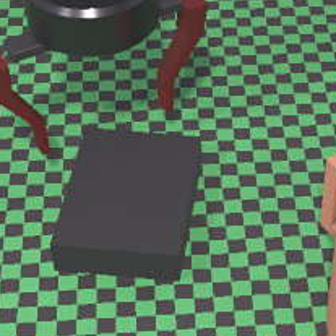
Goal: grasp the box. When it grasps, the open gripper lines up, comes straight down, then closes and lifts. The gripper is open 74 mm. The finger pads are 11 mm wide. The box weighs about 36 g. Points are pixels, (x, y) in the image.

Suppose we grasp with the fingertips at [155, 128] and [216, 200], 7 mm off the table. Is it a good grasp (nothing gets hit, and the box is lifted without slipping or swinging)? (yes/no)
no
